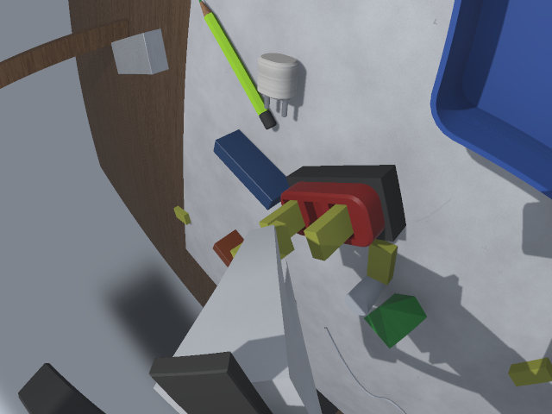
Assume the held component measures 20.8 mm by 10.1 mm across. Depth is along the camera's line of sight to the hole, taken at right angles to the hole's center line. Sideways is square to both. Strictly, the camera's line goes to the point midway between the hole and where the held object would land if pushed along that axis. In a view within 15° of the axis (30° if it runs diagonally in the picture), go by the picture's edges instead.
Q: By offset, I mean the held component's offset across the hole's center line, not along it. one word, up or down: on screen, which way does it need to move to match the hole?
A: down
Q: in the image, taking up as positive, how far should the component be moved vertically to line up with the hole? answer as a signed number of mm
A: -4.3 mm
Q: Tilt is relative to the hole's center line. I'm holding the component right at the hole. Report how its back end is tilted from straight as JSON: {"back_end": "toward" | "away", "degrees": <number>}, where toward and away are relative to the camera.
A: {"back_end": "away", "degrees": 6}
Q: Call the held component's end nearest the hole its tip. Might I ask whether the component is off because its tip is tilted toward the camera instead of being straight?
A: Yes
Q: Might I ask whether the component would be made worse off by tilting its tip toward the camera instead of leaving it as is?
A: Yes
